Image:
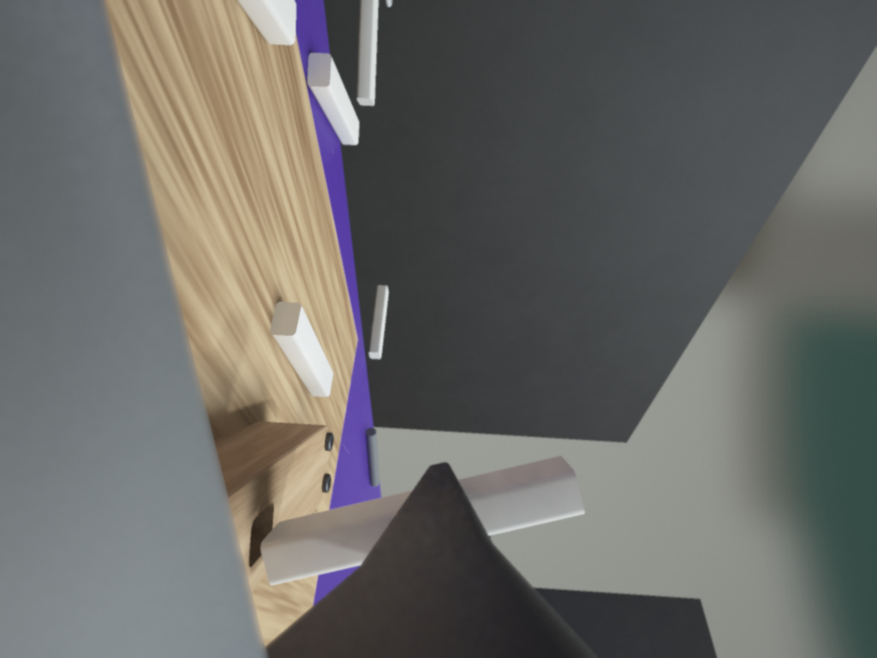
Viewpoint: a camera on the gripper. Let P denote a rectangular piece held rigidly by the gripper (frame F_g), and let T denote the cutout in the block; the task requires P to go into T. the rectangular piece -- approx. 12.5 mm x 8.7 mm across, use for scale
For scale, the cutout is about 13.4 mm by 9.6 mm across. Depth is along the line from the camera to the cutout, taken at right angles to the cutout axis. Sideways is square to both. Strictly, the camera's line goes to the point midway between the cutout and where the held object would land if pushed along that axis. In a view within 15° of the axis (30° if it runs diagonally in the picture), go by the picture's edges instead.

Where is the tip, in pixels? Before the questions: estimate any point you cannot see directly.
(276, 551)

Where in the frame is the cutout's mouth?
(262, 533)

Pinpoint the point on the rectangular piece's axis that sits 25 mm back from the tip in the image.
(394, 524)

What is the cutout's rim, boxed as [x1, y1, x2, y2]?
[247, 499, 274, 571]

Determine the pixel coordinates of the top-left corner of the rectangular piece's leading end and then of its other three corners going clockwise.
(281, 519), (290, 557), (270, 588), (259, 544)

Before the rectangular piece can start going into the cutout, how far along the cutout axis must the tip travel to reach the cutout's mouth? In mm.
3.4 mm

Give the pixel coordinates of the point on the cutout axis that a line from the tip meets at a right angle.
(278, 534)

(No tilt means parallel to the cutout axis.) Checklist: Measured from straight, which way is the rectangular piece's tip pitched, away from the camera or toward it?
The tip is pitched 8° away from the camera.

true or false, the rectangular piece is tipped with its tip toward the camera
false

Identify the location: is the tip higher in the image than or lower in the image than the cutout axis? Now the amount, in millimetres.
Lower, 3.3 mm

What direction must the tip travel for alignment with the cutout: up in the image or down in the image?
Up

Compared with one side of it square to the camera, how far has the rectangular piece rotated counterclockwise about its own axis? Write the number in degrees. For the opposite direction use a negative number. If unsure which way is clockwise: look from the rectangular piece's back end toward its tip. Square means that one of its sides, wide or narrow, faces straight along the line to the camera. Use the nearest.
20

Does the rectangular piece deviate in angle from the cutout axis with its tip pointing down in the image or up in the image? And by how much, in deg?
Down, 15°

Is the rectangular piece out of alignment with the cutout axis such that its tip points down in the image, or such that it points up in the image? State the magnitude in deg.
Down, 15°
